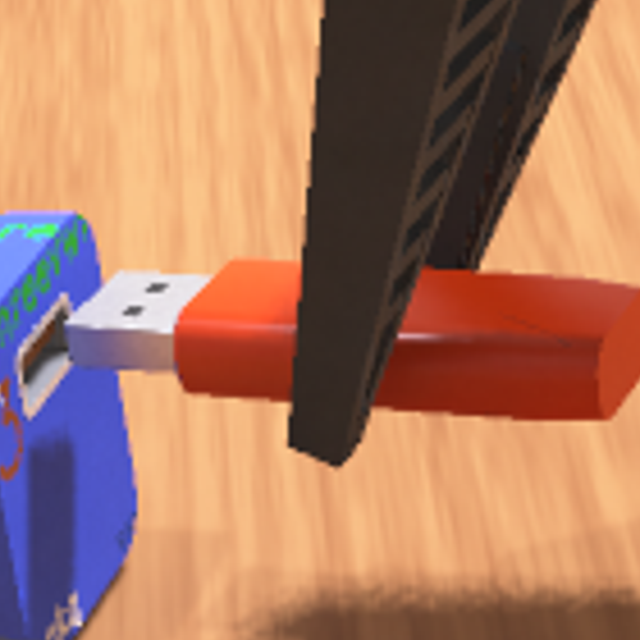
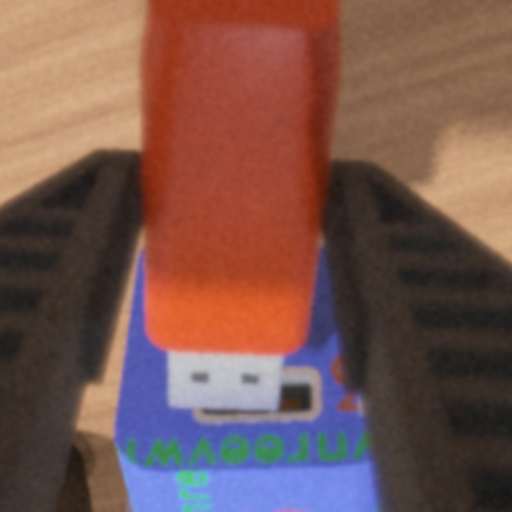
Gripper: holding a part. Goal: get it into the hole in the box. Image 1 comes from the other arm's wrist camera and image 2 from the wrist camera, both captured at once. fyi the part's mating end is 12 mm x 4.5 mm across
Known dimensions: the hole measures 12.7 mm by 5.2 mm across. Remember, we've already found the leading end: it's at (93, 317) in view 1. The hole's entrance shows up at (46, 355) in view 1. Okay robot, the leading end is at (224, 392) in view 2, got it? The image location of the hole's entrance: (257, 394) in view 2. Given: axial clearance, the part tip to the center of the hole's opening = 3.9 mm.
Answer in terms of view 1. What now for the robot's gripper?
Tilt the part's back end 3° toward the top of the picture and 6° to the far side, pivoting on its leading end. Move the part 4 mm toward the bottom of the picture and 2 mm to the near side. Then push it straight in.
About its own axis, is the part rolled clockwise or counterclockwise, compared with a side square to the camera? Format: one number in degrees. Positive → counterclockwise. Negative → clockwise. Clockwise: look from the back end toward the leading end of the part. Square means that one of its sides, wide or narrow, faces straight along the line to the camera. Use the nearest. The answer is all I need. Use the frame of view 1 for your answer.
27
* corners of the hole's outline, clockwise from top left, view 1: (65, 301), (73, 350), (28, 410), (19, 360)
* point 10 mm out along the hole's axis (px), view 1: (146, 356)
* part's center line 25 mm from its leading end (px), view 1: (339, 333)
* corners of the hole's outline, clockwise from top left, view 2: (203, 377), (311, 374), (312, 412), (201, 415)
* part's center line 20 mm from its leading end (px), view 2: (230, 271)
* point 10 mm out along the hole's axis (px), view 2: (251, 340)
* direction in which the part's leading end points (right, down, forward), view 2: [-0.08, 0.77, 0.63]
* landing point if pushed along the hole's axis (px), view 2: (227, 412)
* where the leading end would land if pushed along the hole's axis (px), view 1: (55, 317)
